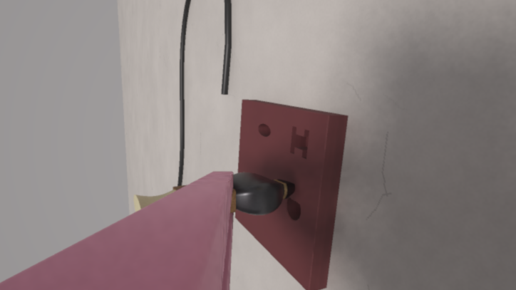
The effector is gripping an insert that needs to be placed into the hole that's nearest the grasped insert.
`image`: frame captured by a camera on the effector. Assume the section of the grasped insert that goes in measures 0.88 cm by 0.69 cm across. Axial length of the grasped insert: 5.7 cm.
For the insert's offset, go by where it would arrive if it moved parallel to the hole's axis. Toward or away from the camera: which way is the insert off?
Toward the camera
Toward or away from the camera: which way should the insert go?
Away from the camera
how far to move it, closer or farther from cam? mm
farther, 4.1 mm
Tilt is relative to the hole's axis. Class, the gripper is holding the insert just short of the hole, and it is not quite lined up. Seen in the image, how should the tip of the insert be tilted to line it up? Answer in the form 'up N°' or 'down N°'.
down 2°
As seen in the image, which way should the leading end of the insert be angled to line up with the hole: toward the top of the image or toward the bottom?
bottom
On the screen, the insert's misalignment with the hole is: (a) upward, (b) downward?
(a) upward
